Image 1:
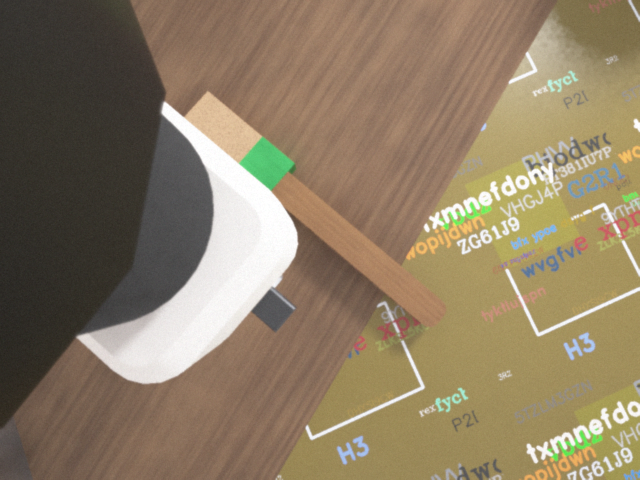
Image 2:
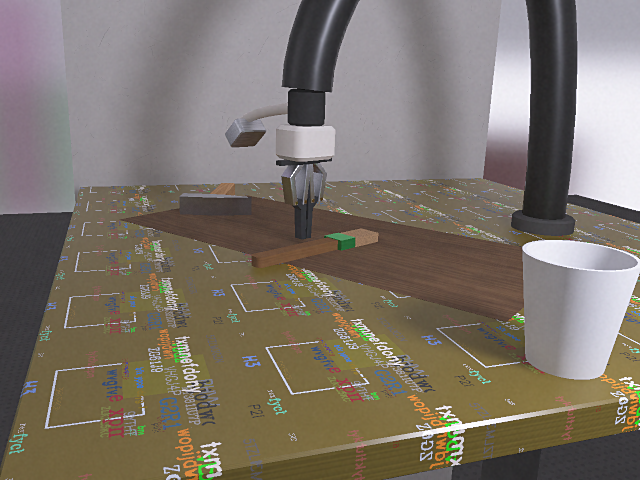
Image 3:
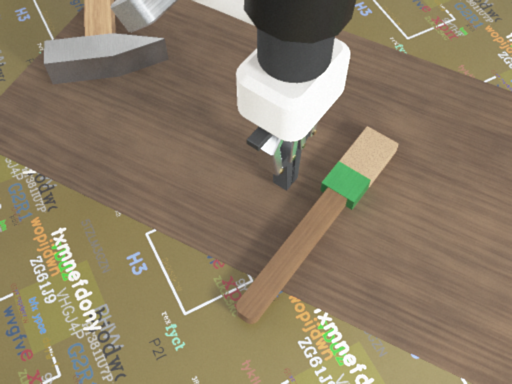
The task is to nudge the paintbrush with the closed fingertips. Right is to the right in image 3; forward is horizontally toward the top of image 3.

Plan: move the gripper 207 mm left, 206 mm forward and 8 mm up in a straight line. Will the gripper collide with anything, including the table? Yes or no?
Yes
